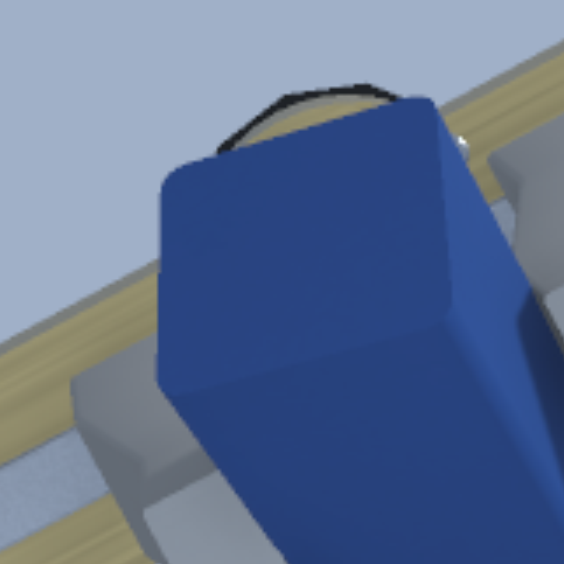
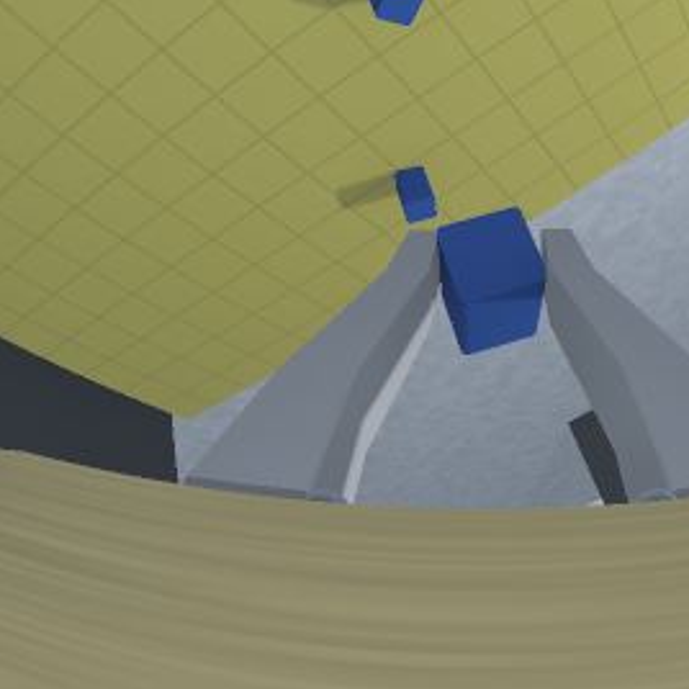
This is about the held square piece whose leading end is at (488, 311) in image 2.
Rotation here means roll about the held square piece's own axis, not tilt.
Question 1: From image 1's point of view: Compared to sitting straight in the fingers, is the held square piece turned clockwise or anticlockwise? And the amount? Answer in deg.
Clockwise, 18°
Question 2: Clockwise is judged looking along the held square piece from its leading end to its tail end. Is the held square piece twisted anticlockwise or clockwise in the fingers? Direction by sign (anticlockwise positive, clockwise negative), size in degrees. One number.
-18
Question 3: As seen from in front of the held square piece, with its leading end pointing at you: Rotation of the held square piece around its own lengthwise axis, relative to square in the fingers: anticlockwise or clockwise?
Clockwise
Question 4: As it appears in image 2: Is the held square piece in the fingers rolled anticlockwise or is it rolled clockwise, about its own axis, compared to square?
Anticlockwise
